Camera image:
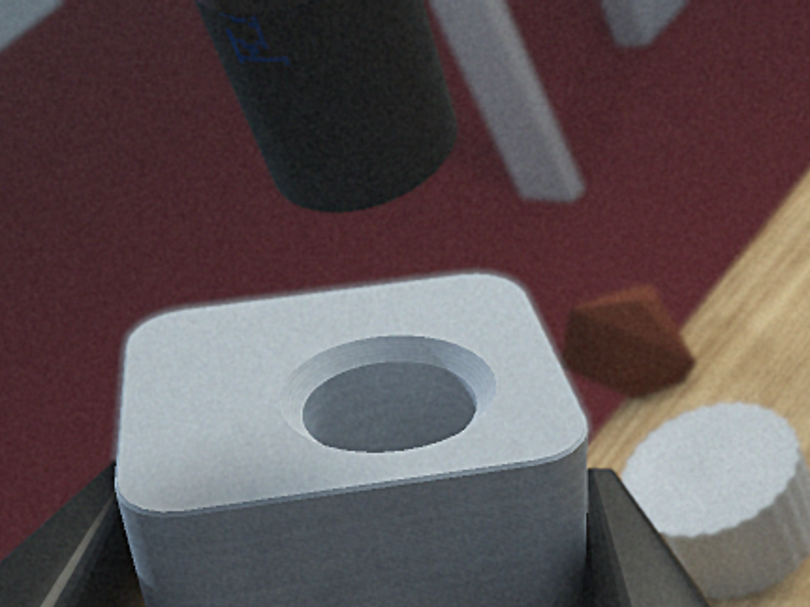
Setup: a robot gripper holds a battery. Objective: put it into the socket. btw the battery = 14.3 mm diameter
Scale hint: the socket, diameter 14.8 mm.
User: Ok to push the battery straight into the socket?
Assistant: Not yet. Swing the battery's back end 12° right and 15° farther from the camera, pivoting on its tip. Then guide it straight in.
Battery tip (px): [365, 150]
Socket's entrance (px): [387, 389]
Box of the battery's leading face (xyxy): [273, 90, 458, 216]
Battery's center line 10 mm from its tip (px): [323, 34]
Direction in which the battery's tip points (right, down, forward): [0.23, 0.60, 0.77]
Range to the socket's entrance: 10.4 cm
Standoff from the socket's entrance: 21 mm
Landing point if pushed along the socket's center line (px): [388, 389]
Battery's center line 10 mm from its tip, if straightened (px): [351, 12]
